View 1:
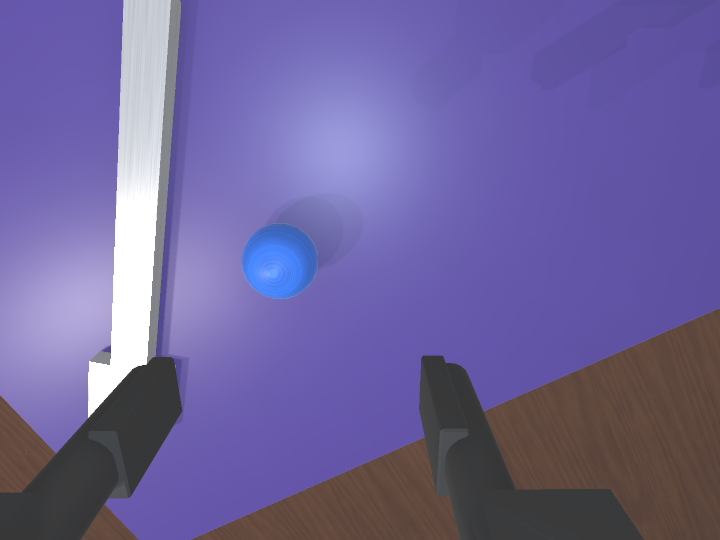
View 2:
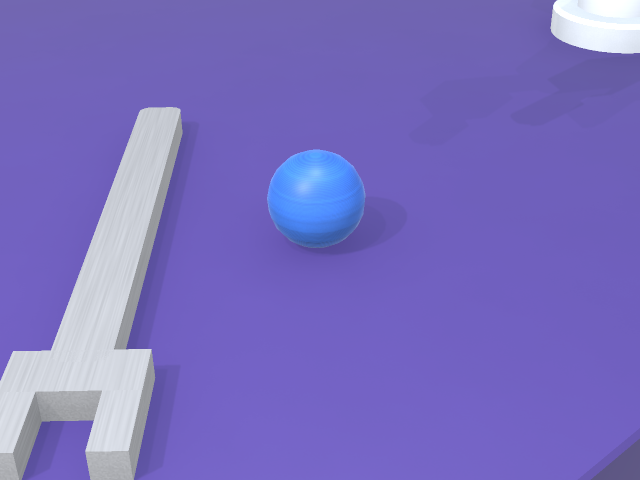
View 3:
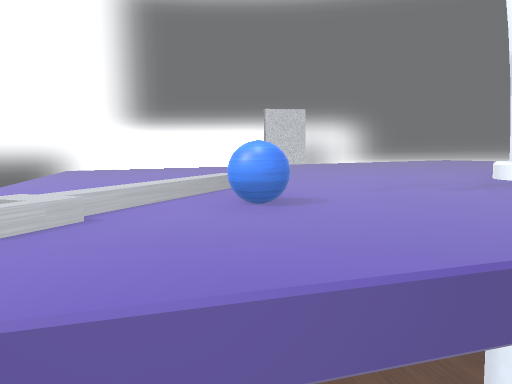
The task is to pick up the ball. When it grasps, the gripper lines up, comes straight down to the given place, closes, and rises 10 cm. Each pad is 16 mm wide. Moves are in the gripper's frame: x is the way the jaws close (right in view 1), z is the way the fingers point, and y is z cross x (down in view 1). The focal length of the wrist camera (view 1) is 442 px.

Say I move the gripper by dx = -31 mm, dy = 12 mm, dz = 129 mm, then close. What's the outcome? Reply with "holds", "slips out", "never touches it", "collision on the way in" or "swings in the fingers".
slips out
